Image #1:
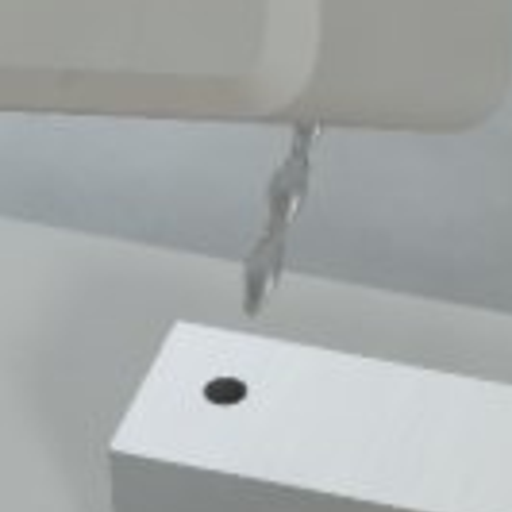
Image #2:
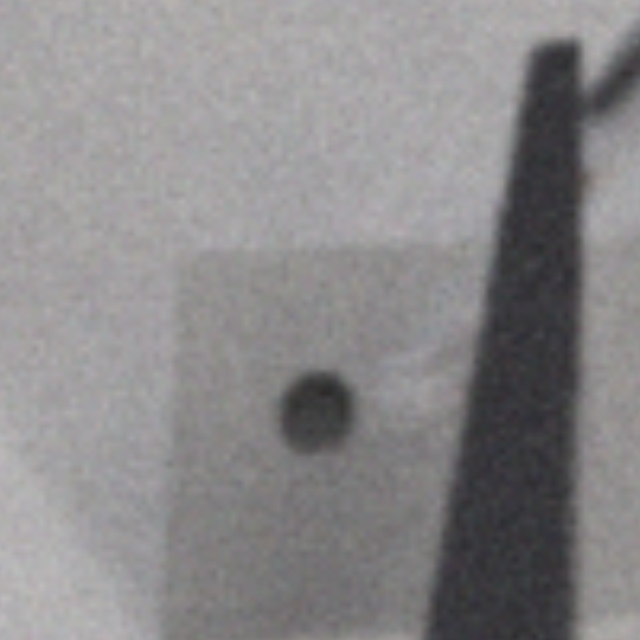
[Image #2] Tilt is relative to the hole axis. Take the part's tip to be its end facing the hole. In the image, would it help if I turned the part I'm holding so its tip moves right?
Yes

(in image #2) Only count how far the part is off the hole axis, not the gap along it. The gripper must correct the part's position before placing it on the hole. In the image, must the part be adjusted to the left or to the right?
To the left

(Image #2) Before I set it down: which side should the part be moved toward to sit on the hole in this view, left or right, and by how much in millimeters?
Left, 4.6 millimeters

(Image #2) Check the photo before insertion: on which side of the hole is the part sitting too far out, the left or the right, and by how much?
The right, 4.6 mm

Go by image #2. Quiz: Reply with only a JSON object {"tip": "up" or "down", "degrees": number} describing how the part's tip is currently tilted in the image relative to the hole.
{"tip": "down", "degrees": 16}
